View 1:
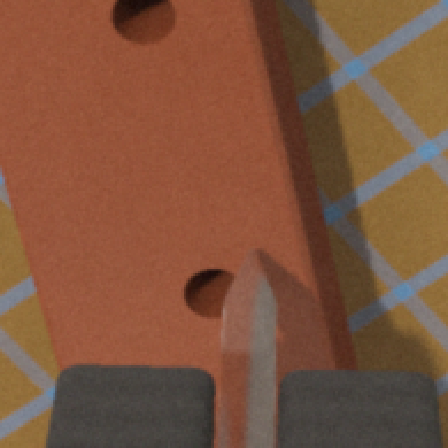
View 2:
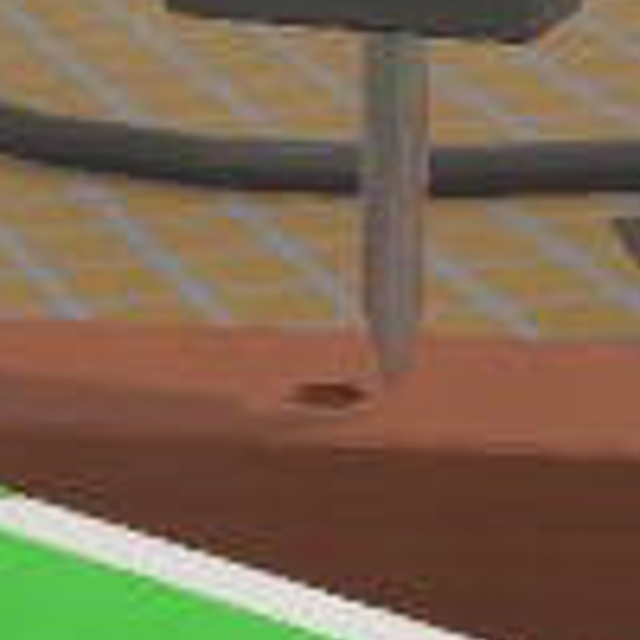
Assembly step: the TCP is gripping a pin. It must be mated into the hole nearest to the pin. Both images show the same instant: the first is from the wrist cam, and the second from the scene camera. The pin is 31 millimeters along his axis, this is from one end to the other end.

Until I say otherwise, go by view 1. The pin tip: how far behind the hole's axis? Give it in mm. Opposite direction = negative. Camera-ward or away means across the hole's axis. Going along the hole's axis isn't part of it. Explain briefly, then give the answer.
View 1: leading end at (251, 251), hole at (214, 293)
View 2: leading end at (392, 394), hole at (328, 394)
Let g be the gap along the axis, d the offset away from view 1's camera, and s the offset to the right in view 1
s ≈ 2.6 mm
In view 1 it looks -2.9 mm out along the axis: 0.65 g + 0.76 d - 0.01 s = -2.9
In view 2 it looks 0.0 mm out along the axis: 0.95 g + 0.12 d - 0.29 s = 0.0
Solving: g = 1.4 mm, d = -5.0 mm
=> -5.0

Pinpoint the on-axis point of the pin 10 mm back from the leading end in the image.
(248, 355)

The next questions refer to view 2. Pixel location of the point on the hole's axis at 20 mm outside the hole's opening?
(328, 50)

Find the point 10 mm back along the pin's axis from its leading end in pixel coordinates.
(394, 221)

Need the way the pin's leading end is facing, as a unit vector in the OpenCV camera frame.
[0.02, 0.92, 0.38]

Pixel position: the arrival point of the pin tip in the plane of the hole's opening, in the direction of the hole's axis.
(392, 418)

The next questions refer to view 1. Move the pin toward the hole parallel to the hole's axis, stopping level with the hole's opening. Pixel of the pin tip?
(252, 238)

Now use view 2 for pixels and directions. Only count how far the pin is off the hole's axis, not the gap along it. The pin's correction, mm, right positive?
-3.7 mm

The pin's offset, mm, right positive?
3.7 mm
